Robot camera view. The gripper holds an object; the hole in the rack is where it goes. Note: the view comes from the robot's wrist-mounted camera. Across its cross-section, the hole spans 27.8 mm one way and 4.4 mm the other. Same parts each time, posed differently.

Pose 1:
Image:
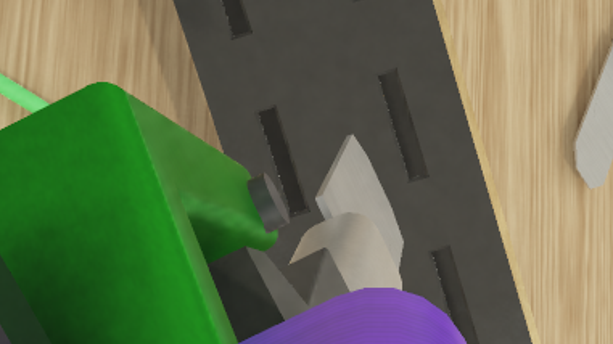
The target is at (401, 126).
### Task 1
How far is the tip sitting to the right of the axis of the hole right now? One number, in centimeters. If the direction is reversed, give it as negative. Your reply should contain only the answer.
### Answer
-0.53

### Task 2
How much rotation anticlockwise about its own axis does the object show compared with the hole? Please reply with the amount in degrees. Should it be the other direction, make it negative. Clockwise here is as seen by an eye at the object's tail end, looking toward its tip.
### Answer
8

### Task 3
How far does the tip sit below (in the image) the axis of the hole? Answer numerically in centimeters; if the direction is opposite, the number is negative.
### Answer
0.22

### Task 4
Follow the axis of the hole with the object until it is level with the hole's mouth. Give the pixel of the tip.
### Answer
(381, 134)

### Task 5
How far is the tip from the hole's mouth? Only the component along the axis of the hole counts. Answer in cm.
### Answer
Unclear when looking along the axis: probably 5.70 to 9.30 cm. A look from the side would settle it.

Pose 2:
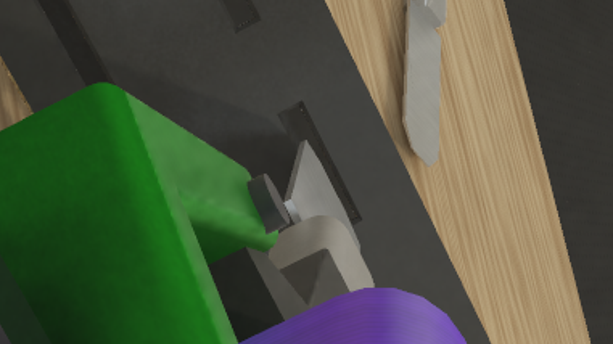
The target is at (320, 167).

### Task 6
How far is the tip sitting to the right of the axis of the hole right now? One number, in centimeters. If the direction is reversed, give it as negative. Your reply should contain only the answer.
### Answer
0.17

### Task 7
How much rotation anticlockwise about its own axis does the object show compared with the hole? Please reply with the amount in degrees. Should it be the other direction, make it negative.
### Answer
0

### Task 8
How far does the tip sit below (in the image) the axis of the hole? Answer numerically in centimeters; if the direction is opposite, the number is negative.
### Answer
0.38

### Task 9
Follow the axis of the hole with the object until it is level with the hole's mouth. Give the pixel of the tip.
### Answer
(328, 185)

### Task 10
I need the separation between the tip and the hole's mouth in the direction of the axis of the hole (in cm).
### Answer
0.23 cm

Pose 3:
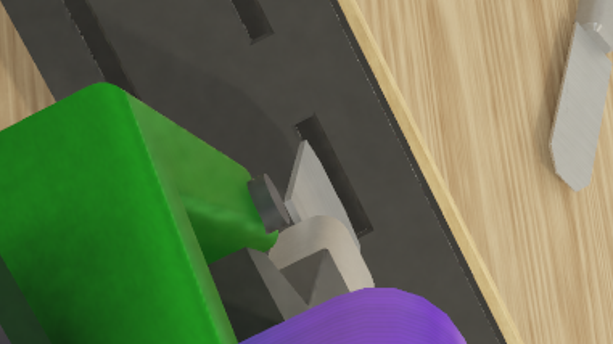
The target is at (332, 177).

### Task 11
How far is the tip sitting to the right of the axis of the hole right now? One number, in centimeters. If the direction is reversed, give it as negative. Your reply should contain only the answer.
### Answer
0.00

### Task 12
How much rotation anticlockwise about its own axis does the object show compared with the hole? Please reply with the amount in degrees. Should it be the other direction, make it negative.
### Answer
0

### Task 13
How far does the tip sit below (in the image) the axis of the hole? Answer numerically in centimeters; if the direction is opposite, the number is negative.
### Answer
0.00

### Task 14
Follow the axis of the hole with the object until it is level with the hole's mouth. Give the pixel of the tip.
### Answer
(332, 177)

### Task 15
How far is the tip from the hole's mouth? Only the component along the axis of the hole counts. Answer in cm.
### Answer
Unclear when looking along the axis: probably 0.50 to 3.60 cm. A look from the side would settle it.

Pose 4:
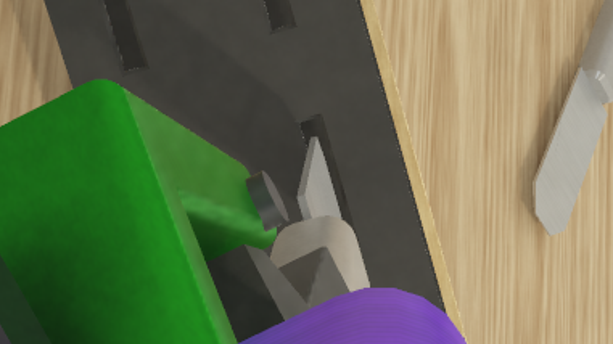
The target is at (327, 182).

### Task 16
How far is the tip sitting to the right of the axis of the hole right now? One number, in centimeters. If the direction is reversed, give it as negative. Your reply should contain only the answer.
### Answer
0.10

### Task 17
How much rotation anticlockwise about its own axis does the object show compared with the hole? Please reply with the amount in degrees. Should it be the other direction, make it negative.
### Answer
0

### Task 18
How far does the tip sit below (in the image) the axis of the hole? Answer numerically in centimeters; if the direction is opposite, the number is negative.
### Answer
0.01

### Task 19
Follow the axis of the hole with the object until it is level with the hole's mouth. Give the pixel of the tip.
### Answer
(331, 183)

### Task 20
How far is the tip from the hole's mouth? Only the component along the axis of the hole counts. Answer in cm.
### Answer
Unclear when looking along the axis: probably 0.00 to 2.80 cm. A look from the side would settle it.

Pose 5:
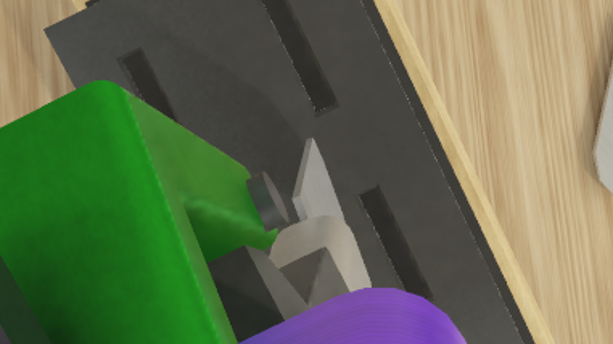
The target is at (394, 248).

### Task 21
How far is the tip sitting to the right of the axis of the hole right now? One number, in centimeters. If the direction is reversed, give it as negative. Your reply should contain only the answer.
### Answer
-1.39

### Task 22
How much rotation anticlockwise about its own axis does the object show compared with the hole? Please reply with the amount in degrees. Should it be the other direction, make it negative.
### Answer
-6

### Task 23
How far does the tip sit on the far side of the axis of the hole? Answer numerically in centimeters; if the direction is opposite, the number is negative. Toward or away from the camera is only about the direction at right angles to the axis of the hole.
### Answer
-1.52

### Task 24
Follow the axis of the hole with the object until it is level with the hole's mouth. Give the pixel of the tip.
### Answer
(332, 178)

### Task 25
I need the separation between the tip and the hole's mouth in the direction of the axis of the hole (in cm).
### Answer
0.69 cm

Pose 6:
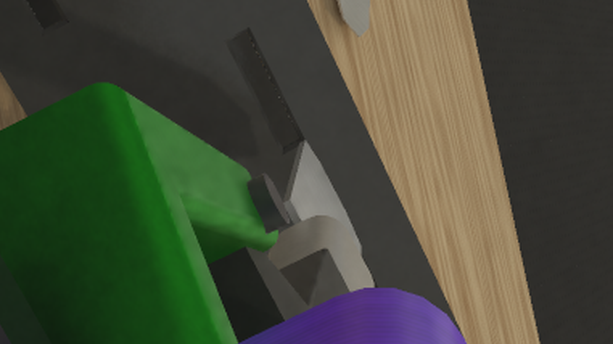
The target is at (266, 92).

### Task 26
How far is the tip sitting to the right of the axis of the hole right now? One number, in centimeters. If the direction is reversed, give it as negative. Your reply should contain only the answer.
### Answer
0.91

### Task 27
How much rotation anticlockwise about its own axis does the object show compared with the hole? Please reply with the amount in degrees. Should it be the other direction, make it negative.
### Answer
1

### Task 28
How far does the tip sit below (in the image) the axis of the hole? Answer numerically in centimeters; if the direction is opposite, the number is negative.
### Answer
1.65

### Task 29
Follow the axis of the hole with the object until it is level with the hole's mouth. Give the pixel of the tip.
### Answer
(308, 159)

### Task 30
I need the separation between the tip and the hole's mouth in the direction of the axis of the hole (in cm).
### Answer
1.73 cm

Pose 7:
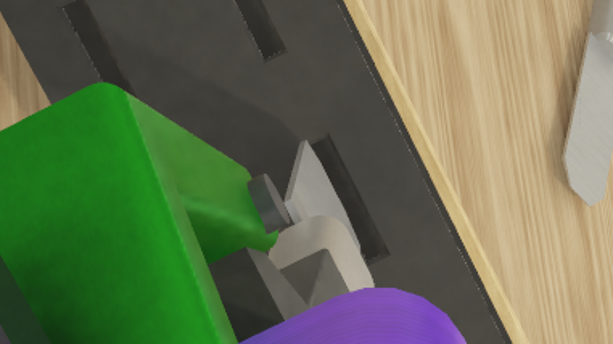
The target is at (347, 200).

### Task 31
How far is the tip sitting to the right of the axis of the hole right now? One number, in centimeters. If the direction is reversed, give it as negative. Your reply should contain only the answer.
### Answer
-0.33

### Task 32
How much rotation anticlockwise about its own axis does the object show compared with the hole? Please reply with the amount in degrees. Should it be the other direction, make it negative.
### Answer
0

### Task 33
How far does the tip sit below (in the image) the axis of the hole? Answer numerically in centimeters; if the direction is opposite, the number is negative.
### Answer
-0.29

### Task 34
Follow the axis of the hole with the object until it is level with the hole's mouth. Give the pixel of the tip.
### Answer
(331, 187)

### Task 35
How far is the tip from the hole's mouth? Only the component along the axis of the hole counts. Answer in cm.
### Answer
Unclear when looking along the axis: probably 0.00 to 2.40 cm. A look from the side would settle it.

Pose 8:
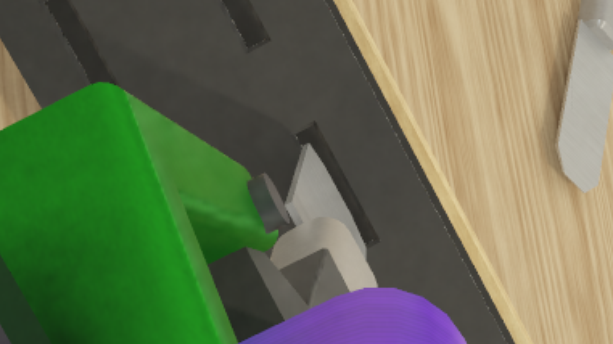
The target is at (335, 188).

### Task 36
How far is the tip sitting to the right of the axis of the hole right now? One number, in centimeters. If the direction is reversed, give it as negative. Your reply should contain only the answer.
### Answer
0.00

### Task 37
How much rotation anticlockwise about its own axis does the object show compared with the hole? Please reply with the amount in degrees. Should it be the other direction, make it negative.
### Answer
0

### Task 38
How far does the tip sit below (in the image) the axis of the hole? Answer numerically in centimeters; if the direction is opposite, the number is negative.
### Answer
0.03

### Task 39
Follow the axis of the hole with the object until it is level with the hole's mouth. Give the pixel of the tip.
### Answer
(335, 189)

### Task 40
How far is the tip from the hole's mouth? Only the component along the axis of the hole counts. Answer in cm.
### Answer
Unclear when looking along the axis: probably 0.00 to 2.40 cm. A look from the side would settle it.
